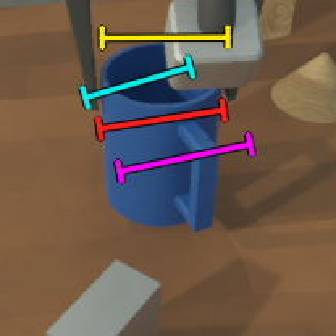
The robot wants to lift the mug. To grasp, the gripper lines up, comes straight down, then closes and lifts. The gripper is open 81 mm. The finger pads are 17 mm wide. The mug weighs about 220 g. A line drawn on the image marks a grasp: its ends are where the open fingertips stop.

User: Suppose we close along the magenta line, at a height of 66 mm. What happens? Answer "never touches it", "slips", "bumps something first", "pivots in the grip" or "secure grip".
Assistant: secure grip
